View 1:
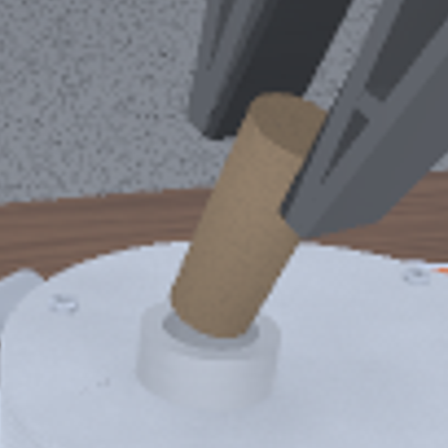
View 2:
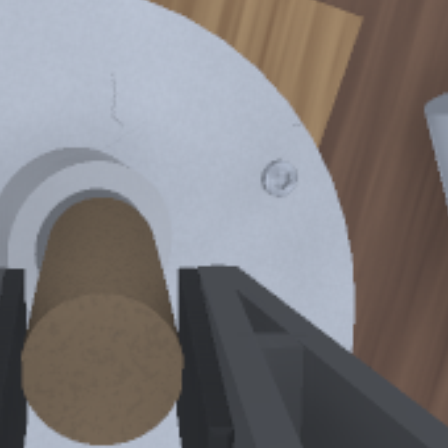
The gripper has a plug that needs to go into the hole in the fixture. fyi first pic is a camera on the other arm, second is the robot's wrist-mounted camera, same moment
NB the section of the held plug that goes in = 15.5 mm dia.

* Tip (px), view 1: (210, 308)
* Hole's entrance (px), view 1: (211, 328)
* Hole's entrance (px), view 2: (92, 246)
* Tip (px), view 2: (101, 249)
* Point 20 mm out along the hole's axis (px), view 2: (150, 294)
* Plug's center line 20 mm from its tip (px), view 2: (101, 306)
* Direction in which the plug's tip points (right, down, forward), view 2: [-0.01, -0.23, 0.97]
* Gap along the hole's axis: 3.9 mm
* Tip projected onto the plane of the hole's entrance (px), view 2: (91, 240)
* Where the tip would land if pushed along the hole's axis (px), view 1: (207, 329)
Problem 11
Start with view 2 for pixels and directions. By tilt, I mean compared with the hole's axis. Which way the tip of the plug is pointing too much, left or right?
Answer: It points too much to the right.
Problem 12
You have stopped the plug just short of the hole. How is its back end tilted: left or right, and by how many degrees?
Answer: Left, 21°
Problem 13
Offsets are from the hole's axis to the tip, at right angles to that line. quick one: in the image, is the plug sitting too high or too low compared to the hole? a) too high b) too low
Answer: a
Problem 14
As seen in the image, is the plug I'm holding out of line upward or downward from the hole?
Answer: upward
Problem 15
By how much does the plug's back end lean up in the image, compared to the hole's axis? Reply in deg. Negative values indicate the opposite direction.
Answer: -1
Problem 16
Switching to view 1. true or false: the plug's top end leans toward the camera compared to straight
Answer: true
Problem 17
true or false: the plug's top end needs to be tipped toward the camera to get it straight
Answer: false
